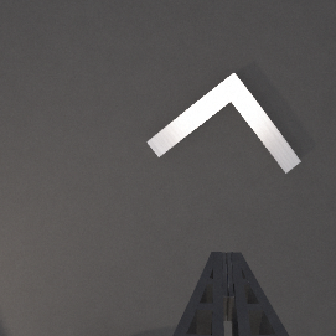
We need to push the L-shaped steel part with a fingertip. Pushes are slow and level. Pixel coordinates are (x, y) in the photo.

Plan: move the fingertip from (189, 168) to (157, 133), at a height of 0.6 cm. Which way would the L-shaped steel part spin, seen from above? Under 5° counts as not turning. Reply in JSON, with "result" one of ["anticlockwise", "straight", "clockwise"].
{"result": "clockwise"}
